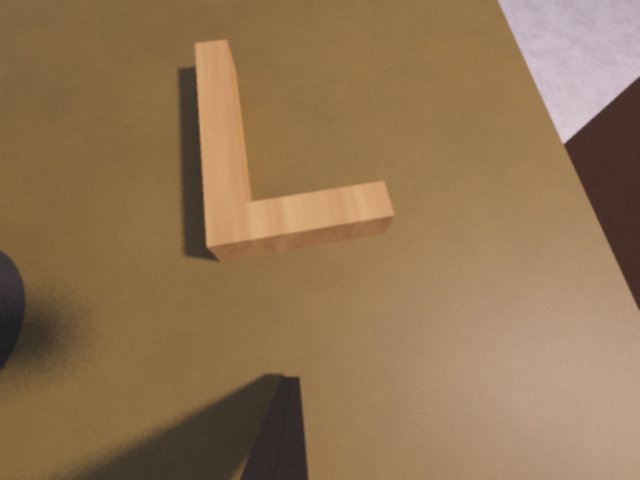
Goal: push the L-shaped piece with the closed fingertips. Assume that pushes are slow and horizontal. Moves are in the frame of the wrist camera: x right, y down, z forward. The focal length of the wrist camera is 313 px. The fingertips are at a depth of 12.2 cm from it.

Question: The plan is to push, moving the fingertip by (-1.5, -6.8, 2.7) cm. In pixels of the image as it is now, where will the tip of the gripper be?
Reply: (264, 216)

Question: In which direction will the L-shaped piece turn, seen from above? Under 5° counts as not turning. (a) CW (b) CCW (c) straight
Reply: c
